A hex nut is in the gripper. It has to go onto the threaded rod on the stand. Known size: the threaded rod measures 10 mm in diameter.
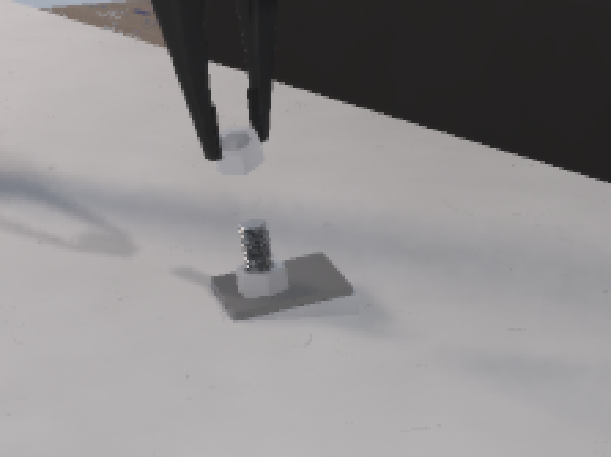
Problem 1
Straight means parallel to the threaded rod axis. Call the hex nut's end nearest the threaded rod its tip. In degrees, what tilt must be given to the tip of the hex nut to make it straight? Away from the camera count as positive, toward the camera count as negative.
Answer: -19°
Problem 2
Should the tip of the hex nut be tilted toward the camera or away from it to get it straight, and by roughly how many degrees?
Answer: Toward the camera, 19°
